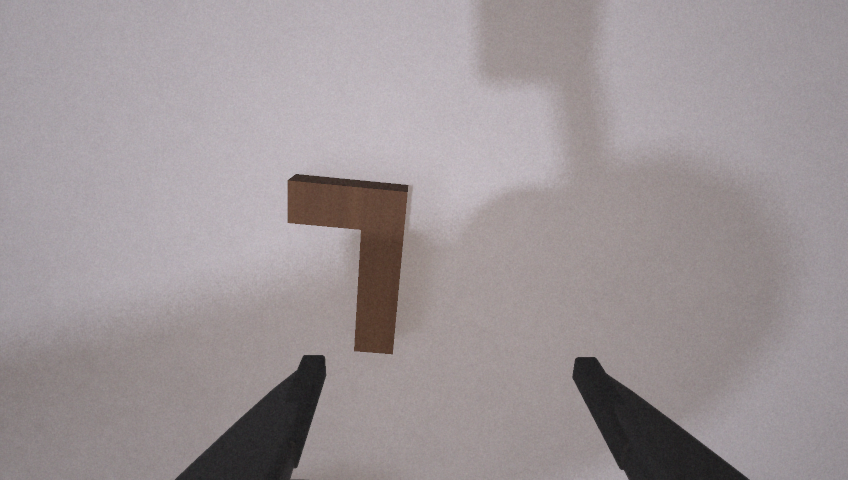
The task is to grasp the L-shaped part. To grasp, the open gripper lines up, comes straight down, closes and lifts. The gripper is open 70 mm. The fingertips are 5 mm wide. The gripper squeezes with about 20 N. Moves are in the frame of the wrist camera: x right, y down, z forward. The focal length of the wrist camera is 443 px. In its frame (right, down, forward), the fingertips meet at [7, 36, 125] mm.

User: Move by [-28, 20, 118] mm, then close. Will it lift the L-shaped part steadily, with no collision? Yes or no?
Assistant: Yes

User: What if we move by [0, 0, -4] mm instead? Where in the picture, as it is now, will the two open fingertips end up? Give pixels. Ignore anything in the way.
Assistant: [323, 369] and [577, 371]

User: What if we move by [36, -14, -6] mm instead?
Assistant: [454, 318] and [712, 321]
